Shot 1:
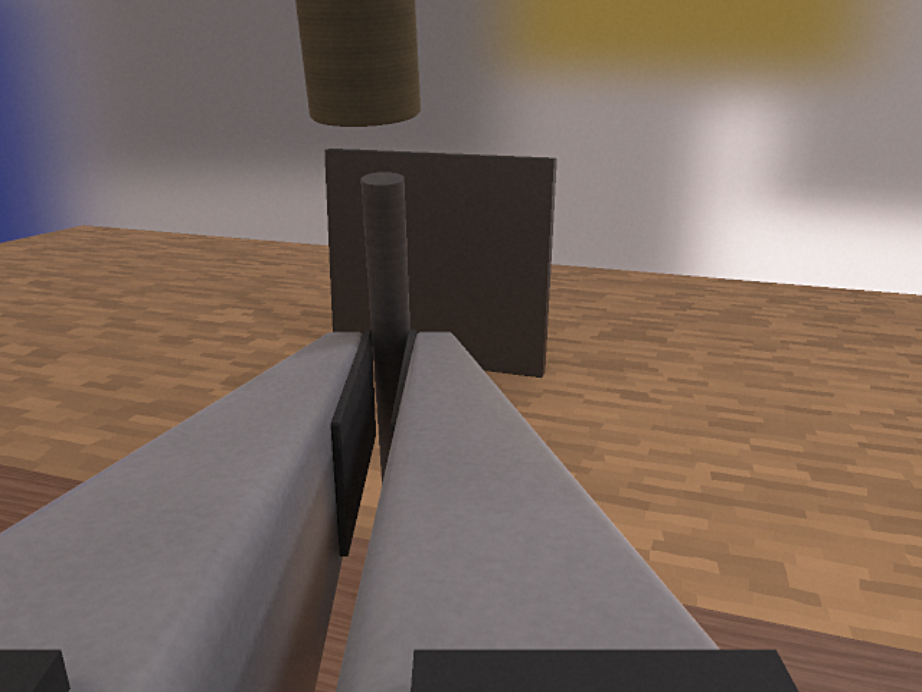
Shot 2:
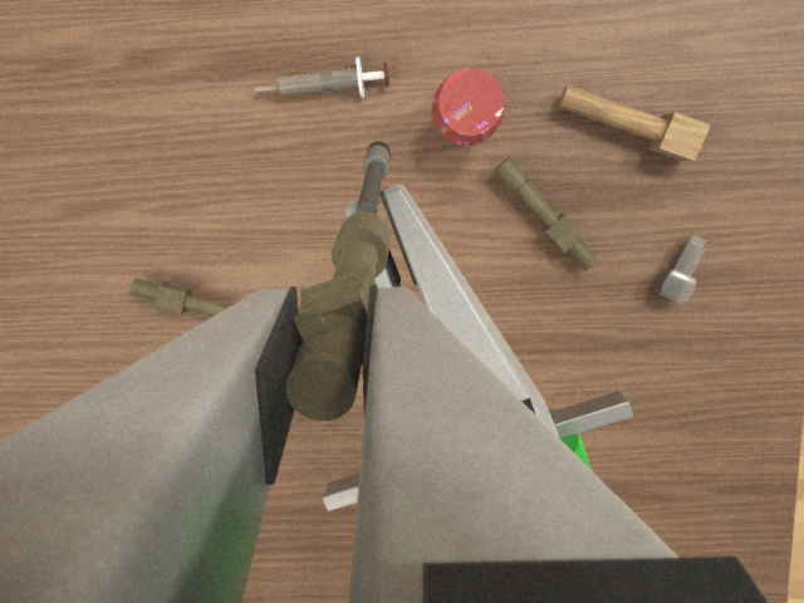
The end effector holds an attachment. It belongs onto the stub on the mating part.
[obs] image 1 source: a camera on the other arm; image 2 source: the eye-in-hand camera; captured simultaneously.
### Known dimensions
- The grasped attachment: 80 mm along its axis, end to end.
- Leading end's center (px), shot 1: (365, 114)
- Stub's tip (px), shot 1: (382, 178)
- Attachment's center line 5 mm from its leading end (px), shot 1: (362, 71)
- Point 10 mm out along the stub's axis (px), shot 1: (378, 101)
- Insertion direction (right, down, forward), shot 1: [0.00, 0.87, 0.50]
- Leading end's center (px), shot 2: (365, 236)
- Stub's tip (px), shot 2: (366, 213)
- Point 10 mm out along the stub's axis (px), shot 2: (364, 223)
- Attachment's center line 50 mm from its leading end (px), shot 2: (343, 312)
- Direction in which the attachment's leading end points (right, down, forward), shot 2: [0.03, -0.39, 0.92]
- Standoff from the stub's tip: 9 mm
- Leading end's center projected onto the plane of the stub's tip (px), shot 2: (366, 226)
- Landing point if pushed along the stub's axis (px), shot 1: (370, 187)
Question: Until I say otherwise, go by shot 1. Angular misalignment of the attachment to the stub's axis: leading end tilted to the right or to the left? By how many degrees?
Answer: Right, 1.4 degrees
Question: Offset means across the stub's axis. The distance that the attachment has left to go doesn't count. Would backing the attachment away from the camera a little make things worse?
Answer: No
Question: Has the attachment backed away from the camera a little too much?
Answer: No
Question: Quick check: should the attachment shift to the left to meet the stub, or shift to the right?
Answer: It should shift to the right.
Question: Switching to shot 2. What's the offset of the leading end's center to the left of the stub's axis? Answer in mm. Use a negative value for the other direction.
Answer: -1
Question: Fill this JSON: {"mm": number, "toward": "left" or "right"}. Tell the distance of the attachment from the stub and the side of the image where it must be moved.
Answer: {"mm": 1, "toward": "left"}
